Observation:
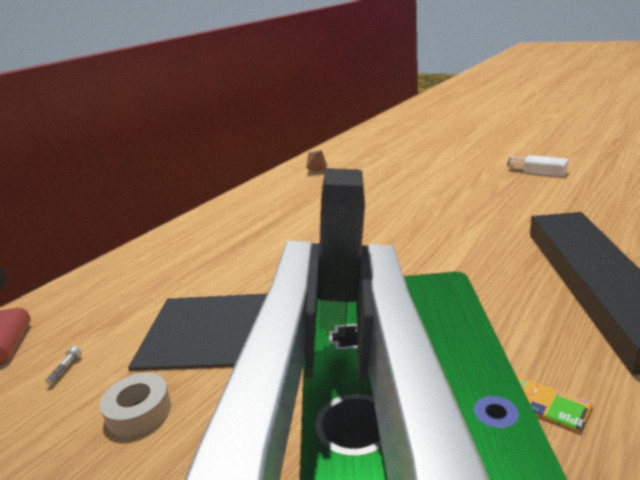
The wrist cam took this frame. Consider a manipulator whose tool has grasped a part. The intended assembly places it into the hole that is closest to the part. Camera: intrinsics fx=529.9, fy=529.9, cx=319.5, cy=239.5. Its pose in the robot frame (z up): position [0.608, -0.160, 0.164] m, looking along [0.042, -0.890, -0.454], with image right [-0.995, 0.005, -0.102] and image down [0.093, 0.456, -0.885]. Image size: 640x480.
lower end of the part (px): [335, 325]
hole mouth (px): [347, 336]
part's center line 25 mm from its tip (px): [339, 264]
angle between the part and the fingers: 90 degrees
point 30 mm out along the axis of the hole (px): [340, 263]
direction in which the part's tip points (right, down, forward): [-0.03, 0.86, 0.50]
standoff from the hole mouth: 8 mm
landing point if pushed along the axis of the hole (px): [337, 344]
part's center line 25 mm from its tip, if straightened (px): [328, 262]
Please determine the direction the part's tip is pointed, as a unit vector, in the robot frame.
[0.13, -0.06, -0.99]
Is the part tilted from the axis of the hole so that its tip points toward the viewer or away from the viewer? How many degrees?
3 degrees away
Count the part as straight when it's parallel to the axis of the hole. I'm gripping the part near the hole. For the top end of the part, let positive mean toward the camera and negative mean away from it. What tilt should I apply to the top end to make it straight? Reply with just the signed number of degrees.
-3
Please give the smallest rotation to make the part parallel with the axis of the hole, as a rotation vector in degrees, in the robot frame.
[3, 7, 0]
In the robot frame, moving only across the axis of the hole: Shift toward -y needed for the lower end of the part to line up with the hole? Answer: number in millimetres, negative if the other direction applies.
+4
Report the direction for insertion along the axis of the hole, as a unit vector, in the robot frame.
[0.00, 0.00, -1.00]
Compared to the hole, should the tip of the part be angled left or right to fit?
Right.
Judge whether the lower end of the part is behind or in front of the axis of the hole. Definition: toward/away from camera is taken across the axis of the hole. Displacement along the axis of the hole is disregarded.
in front
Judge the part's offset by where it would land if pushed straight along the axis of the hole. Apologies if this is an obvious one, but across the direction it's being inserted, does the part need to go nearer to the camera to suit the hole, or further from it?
further
